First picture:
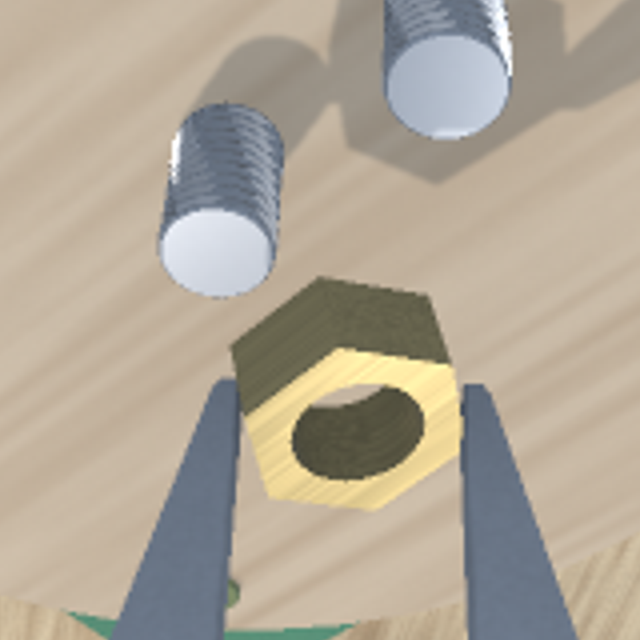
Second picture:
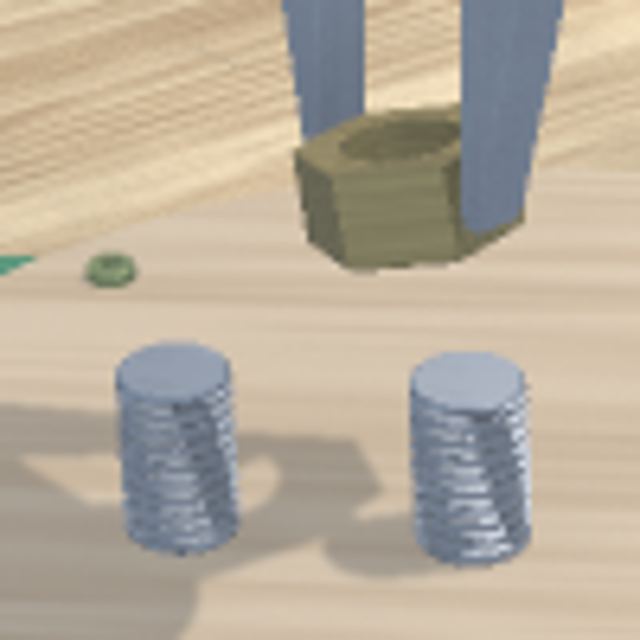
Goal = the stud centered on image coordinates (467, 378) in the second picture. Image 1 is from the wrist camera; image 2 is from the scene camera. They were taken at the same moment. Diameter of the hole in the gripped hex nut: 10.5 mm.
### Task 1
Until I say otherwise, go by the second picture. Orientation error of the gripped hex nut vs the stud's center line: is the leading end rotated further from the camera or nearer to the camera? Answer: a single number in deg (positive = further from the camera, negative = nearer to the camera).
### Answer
-9
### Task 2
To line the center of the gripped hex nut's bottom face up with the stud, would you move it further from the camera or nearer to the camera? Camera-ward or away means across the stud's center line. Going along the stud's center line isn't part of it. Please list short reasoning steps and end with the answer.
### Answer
The second picture: leading end at (416, 235), stud at (467, 378)
The first picture: leading end at (338, 359), stud at (216, 254)
Let g be the gap along the axis, d the offset away from the second picture's camera, and s the offset to the right in the second picture
s ≈ -3.7 mm
In the second picture it looks 11.9 mm out along the axis: 0.86 g + 0.5 d = 11.9
In the first picture it looks 10.7 mm across the axis (right is positive): 0.82 d - 0.57 s = 10.7
Solving: g = 7.7 mm, d = 10.5 mm
Answer: Nearer
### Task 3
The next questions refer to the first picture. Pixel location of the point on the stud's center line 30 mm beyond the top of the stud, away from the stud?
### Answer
(183, 525)
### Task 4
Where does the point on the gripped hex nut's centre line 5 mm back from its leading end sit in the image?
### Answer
(349, 402)
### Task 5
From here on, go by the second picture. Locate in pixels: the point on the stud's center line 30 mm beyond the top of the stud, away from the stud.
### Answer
(455, 53)
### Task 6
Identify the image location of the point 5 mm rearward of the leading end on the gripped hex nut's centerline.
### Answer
(407, 179)
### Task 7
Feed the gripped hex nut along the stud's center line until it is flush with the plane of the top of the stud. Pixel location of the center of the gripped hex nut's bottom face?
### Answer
(420, 316)
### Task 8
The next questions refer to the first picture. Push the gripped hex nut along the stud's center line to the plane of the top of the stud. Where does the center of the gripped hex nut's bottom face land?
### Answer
(340, 297)
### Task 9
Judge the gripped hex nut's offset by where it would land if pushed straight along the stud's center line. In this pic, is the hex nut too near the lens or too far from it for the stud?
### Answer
Too far
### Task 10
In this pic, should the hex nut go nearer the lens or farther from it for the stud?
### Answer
Nearer
